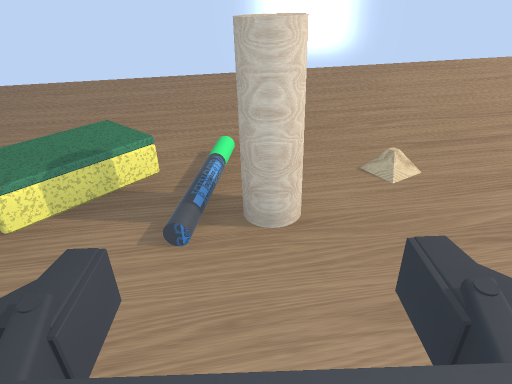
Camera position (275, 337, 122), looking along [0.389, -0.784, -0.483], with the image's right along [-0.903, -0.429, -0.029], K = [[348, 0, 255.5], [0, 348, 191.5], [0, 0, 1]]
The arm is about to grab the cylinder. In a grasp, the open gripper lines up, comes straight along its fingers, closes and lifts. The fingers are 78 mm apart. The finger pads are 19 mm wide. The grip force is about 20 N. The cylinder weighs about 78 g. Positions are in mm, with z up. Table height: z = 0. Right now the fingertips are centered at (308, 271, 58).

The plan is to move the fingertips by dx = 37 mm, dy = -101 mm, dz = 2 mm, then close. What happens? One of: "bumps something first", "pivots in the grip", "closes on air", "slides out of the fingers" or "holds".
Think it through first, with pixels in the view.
Open fingertips: (202, 133) and (346, 128)
Their height above the table: 60 mm
Way in: clear.
The fingers overlap it by 5 mm from their tips.
They meet a corner or a slope.
That's too steep for friction to hold.
Answer: slides out of the fingers
